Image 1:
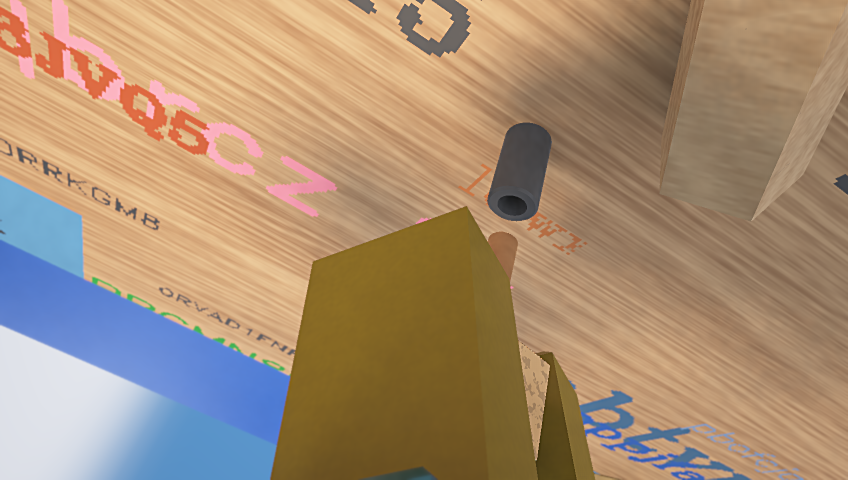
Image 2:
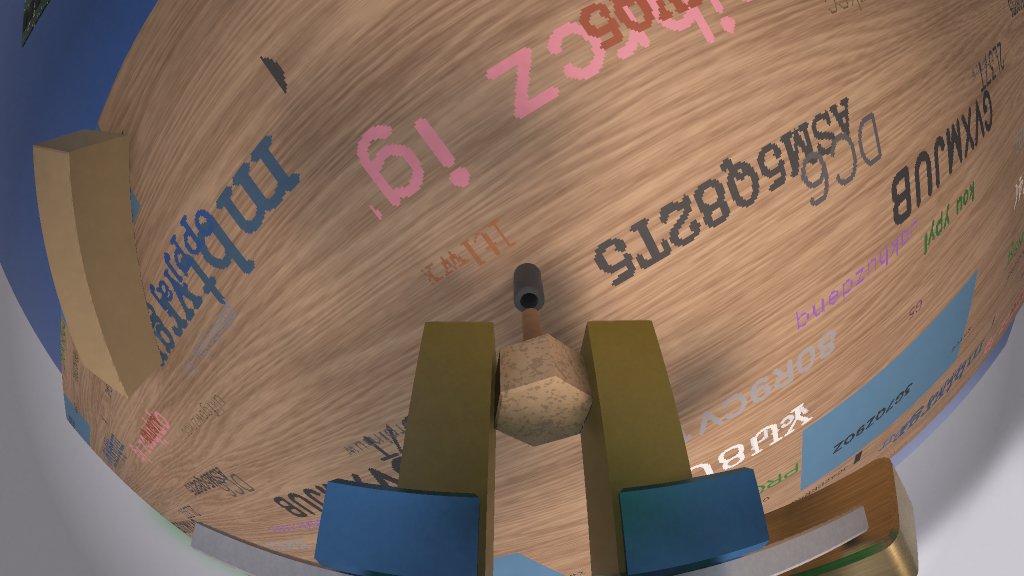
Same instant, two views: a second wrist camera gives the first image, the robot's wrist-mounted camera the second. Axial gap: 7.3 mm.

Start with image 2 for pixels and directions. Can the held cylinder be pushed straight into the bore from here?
Yes. It's lined up and straight, so guide it straight in.
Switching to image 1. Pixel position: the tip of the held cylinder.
(503, 239)
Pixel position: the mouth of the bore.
(512, 205)
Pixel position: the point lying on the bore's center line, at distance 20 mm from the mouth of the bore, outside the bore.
(486, 308)
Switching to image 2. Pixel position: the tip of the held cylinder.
(530, 315)
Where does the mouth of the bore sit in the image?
(529, 301)
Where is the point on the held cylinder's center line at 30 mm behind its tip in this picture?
(541, 402)
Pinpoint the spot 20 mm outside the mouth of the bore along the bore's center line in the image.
(532, 344)
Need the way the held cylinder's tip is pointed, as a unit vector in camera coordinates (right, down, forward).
[-0.03, -0.48, 0.88]
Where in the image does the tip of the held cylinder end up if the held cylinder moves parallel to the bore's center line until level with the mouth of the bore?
(529, 300)
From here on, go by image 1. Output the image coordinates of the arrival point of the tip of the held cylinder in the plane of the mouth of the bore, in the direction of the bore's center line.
(512, 205)
